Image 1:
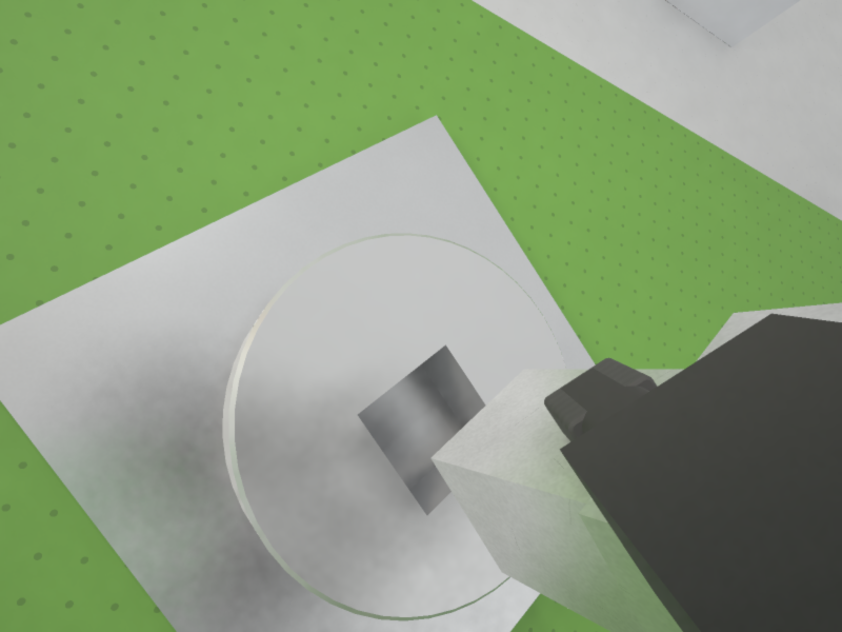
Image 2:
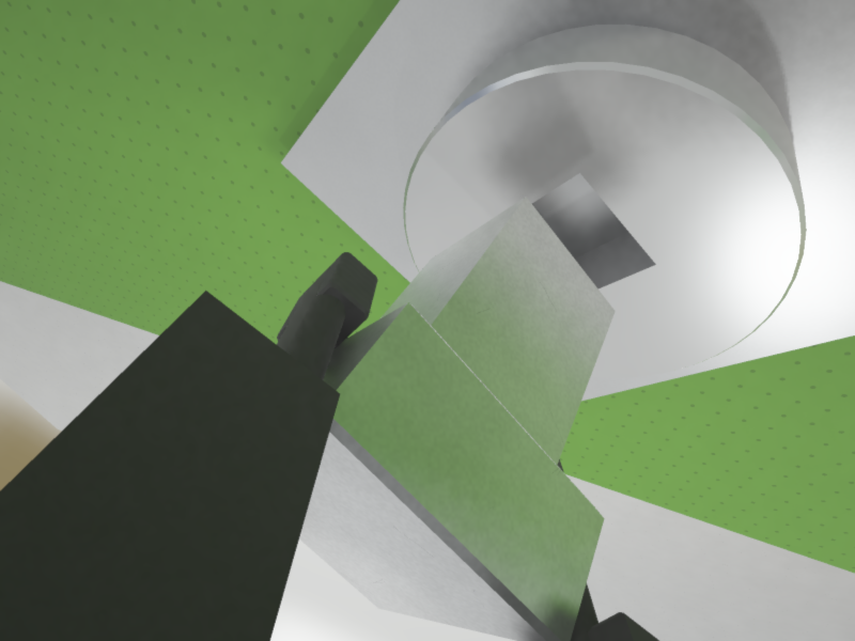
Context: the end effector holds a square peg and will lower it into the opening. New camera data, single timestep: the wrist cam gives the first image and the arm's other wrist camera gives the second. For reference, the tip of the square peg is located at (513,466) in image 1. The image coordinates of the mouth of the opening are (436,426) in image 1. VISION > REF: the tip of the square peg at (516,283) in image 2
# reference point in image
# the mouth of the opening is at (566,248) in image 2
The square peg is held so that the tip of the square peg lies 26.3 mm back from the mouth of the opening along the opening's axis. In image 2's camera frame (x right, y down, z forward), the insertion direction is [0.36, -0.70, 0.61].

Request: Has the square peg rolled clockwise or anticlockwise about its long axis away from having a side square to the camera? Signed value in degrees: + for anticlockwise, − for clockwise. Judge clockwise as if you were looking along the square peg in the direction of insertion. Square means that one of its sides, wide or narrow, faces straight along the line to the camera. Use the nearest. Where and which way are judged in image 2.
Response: -25

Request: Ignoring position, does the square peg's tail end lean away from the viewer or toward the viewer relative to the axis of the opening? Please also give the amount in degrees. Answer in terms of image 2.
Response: toward, 3 deg

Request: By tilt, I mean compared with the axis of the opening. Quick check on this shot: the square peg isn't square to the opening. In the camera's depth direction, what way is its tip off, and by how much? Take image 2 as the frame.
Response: Away from the camera, 3°

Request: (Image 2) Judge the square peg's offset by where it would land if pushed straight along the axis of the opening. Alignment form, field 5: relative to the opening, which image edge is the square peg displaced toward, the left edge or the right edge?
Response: Left edge

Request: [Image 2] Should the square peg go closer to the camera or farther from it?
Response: Farther
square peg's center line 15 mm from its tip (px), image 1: (561,478)
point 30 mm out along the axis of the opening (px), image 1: (496,427)
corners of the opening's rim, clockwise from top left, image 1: (357,414), (445,344), (506,436), (427,516)
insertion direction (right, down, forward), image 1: [-0.42, 0.19, 0.89]
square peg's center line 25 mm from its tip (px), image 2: (474,352)
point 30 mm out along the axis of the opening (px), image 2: (542,324)
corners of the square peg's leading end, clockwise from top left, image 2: (430,258), (525,196), (615,311), (509,349)
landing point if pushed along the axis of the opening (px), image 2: (540,219)
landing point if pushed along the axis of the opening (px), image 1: (458,459)
